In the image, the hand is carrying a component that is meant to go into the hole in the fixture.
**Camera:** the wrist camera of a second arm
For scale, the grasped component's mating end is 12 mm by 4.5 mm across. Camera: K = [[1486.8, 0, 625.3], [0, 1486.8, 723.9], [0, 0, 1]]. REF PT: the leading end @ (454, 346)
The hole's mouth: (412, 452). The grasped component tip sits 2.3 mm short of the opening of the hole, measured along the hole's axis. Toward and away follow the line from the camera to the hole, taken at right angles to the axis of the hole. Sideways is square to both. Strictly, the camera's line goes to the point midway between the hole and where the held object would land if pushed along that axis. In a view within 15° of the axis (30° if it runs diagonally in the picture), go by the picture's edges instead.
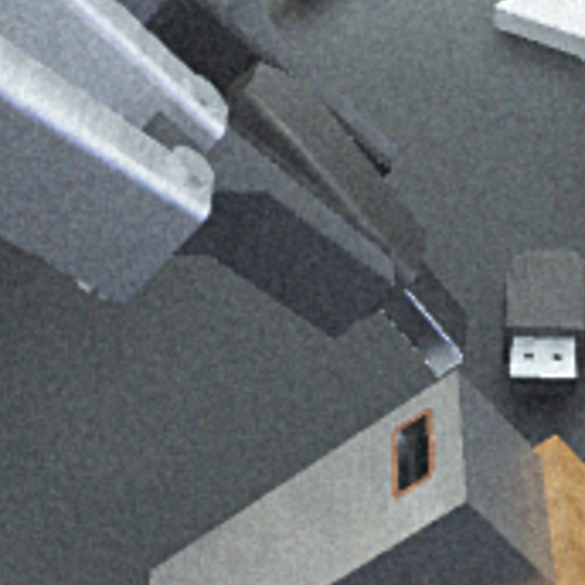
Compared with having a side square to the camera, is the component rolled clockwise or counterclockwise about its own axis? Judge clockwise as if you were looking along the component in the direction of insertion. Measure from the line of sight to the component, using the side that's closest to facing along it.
clockwise

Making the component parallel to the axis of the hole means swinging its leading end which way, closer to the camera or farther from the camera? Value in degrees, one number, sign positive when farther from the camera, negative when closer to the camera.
9

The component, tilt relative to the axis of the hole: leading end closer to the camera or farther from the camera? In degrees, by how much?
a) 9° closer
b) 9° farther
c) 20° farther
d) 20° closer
a

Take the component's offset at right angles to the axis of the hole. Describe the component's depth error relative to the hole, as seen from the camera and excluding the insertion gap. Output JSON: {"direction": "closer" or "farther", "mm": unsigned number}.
{"direction": "farther", "mm": 7.8}
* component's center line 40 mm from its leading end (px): (240, 93)
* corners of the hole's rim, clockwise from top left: (396, 432), (426, 412), (429, 474), (398, 494)
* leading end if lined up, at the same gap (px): (401, 441)
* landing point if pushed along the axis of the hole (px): (465, 357)
